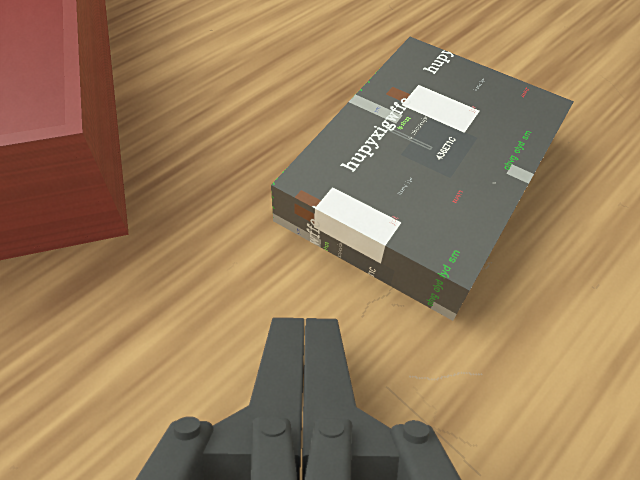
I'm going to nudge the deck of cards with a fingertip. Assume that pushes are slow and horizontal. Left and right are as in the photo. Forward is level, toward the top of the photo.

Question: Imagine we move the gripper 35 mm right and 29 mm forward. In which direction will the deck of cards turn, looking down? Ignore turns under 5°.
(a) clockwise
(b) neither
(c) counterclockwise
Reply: c

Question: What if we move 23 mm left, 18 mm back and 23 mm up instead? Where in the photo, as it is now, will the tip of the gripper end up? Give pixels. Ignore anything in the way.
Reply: (195, 370)
